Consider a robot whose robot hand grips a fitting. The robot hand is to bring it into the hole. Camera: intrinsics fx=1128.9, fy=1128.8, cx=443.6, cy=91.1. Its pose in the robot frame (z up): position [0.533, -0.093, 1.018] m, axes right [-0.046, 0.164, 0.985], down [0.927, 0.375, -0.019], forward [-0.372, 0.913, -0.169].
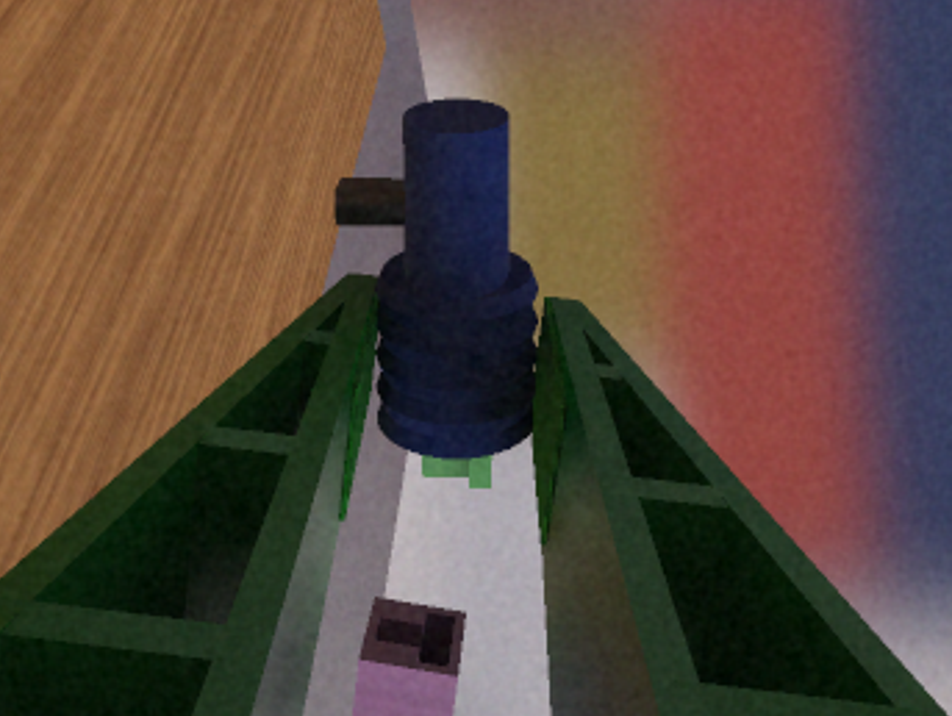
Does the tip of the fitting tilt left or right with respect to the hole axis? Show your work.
Tip at (457, 471)
30 mm back along its center line: (456, 249)
If it were straight, that would be at (485, 251)
The difference has a component of 28.9 px left
At about 8.05 px/mm, that's 28.9 / 8.05 = 3.6 mm
Its tail end leans asin(3.6 / 30) = 7° that way, so its tip points right
Answer: right
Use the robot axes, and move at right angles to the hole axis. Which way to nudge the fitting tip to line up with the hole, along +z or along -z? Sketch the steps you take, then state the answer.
Move right ≈ -2.8 mm, along [0.09, 0.17, 0.98]
Move farther from the camera ≈ 0.2 mm, along [-0.54, 0.83, -0.10]
z: -2.8 × 0.98 + 0.2 × -0.1 = -2.8 mm
Answer: -z
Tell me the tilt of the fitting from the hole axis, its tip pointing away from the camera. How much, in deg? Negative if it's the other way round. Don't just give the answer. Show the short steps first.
If it were straight, the fitting would be seen about 60° from end-on
It's seen about 61° from end-on
Its tail end leans 61 - 60 = 1° farther from the camera, so its tip points closer to the camera
Answer: -1
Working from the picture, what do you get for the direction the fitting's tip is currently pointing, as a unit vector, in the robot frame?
[0.84, 0.54, -0.05]
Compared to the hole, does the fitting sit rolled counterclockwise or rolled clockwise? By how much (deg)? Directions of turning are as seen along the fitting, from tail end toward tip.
4° counterclockwise
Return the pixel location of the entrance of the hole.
(414, 634)
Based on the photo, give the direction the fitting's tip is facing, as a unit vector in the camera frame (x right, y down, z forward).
[0.00, 0.98, 0.19]
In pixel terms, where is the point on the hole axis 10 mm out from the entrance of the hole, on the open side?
(422, 568)
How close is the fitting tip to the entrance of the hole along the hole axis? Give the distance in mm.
24.8 mm
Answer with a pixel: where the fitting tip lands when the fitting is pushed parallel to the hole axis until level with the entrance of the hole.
(435, 639)
